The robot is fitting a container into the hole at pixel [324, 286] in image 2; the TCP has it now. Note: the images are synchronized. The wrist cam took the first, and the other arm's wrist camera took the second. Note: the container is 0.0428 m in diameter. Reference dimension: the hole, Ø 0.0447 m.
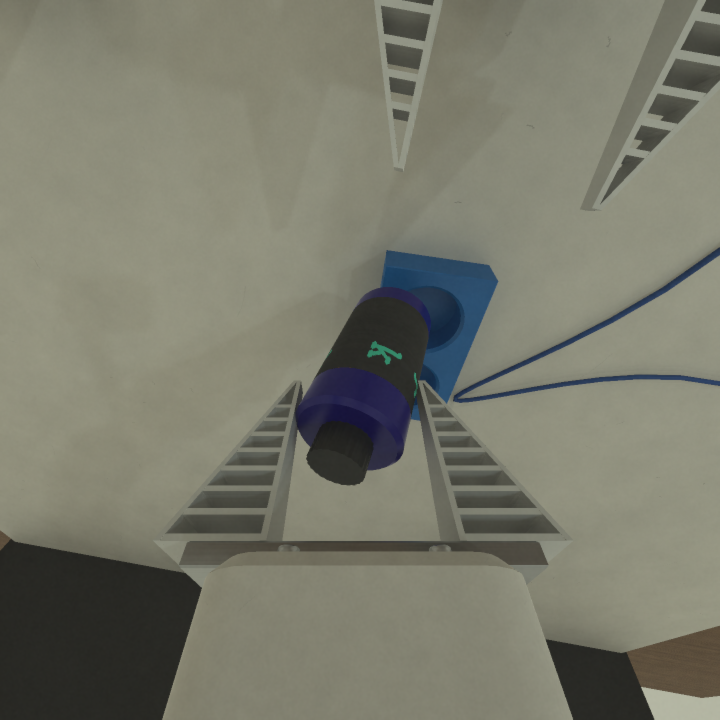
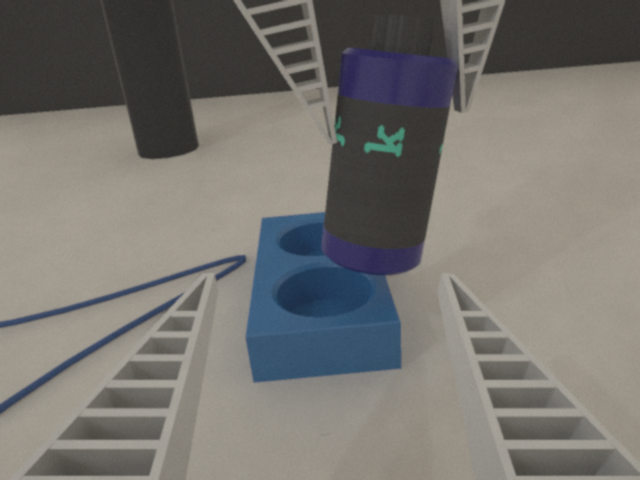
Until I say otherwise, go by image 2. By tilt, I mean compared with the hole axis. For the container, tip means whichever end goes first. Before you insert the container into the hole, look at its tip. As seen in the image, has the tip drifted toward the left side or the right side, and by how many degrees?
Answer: The left side, 10 degrees

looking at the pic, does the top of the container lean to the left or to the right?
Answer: right

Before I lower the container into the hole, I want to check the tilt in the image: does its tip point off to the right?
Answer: No

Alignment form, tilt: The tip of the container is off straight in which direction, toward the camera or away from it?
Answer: The tip is off straight by 5° toward the camera.

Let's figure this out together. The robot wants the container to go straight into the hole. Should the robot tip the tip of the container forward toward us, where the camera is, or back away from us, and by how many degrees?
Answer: Back away from us, 5 degrees.

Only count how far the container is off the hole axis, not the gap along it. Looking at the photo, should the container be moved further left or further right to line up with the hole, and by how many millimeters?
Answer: Further left, 21.5 mm

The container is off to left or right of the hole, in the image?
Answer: Right

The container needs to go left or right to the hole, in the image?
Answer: Left

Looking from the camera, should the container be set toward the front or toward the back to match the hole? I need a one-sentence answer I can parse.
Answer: It should be set toward the back.

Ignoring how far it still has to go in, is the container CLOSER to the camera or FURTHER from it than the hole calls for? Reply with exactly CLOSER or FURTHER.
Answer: CLOSER

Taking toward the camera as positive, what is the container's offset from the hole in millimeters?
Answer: 7.9 mm
